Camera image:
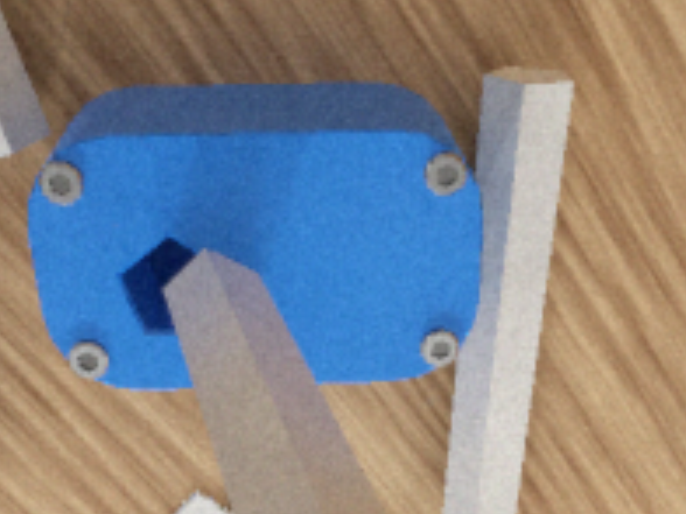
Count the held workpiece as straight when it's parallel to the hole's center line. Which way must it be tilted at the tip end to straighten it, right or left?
right

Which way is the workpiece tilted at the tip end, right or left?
Left

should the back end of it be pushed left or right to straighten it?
left

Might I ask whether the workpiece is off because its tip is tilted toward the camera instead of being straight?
No

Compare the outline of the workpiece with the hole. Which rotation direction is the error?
Counterclockwise

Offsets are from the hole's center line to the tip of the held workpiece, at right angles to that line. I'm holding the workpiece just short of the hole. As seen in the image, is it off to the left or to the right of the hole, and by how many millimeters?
To the right, 5.2 mm

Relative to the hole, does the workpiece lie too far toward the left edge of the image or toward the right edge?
It lies too far toward the right edge.

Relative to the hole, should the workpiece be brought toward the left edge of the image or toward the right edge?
It should be brought toward the left edge.
